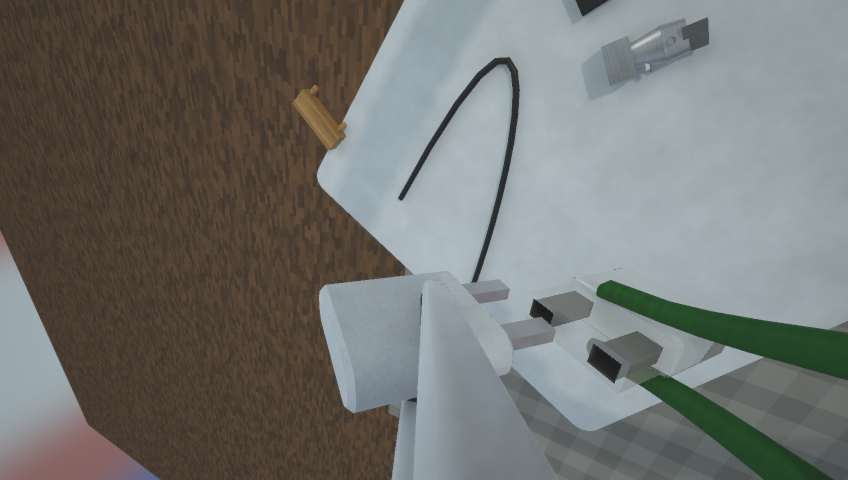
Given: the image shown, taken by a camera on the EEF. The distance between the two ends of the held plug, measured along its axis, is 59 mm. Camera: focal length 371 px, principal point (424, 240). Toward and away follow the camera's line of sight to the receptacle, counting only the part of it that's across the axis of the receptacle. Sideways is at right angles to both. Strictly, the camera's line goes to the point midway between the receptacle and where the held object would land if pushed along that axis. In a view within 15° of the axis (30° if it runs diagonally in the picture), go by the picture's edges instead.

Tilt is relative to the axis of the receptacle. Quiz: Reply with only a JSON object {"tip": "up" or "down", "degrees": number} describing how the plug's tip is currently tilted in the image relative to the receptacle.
{"tip": "down", "degrees": 3.2}

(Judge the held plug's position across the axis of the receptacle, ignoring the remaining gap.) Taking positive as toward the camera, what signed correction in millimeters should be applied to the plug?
+12.2 mm

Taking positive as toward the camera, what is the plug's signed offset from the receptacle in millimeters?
-12.2 mm

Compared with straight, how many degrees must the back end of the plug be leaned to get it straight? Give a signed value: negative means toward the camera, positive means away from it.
-3.7°

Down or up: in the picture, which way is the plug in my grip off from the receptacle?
up
